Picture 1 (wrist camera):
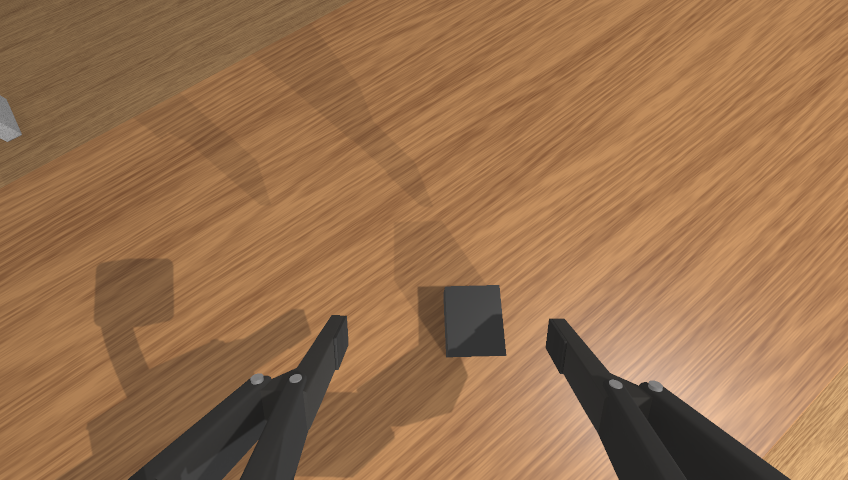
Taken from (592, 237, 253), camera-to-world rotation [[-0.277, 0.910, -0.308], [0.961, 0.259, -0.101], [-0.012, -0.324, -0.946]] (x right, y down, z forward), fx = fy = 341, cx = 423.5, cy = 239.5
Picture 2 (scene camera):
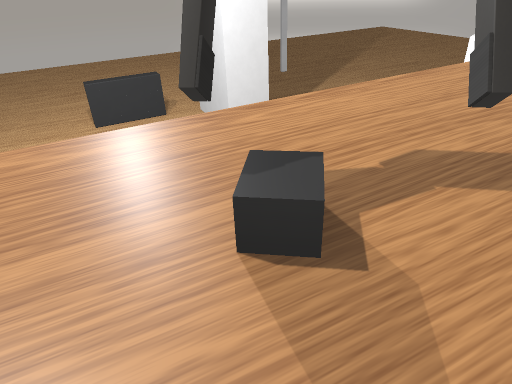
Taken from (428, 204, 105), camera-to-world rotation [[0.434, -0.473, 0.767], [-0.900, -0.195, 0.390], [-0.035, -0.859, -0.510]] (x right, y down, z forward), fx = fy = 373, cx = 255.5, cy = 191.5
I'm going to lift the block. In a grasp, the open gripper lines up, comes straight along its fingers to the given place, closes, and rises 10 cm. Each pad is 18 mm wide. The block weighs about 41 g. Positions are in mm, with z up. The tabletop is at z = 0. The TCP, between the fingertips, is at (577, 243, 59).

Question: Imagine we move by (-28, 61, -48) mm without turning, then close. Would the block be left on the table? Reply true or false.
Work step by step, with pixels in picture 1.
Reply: Open fingertips: (460, 319) and (620, 322)
Their height above the table: 12 mm
Way in: a finger hits the block at (450, 354).
Answer: true
